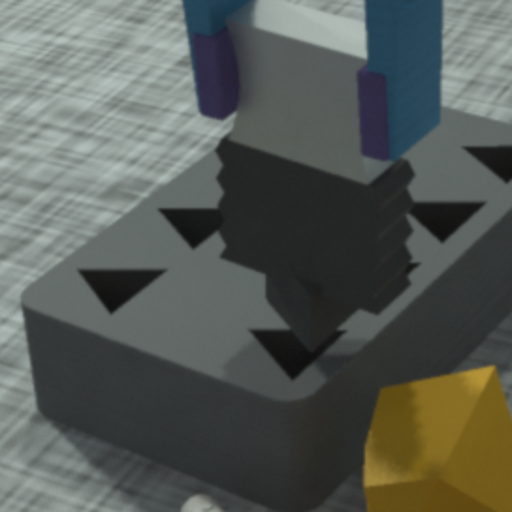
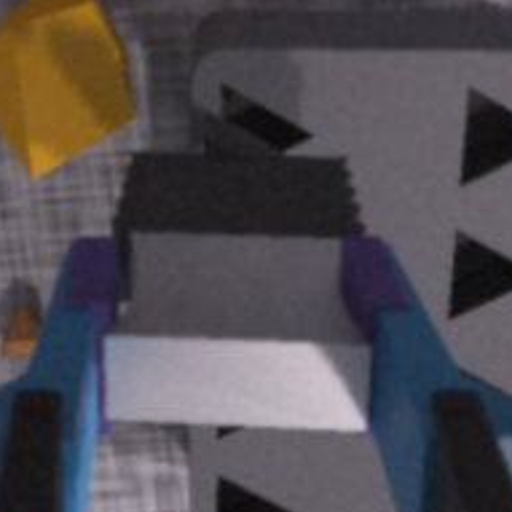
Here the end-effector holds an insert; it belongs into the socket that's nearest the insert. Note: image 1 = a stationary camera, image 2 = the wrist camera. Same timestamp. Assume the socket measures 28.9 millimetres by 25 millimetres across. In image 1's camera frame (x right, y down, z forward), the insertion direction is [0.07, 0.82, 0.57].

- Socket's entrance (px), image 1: [296, 346]
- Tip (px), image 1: [314, 319]
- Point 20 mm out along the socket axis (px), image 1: [293, 287]
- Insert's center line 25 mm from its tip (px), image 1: [313, 244]
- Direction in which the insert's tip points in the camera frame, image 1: [0.04, 0.81, 0.59]
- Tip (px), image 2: [238, 160]
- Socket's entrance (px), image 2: [252, 135]
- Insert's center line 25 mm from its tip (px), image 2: [237, 203]
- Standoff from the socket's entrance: 8.4 mm
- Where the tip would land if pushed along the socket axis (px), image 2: [237, 147]
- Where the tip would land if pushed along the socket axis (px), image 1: [315, 344]

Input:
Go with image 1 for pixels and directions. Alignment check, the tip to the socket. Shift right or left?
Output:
Left

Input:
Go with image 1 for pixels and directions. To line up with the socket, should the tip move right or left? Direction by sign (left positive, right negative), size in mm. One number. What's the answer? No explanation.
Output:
5.3

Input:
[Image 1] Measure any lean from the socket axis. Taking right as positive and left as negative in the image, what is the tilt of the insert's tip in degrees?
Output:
-2°

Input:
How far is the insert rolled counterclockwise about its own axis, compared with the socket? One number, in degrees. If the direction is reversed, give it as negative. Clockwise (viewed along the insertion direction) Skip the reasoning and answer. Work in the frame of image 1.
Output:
0

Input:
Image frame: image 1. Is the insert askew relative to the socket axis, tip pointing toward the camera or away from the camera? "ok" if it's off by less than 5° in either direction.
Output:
ok

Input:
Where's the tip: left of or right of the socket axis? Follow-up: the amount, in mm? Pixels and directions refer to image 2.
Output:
4.3 mm left

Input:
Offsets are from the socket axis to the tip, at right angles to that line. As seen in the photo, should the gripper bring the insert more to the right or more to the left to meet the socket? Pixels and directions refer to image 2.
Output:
It should bring it more to the right.
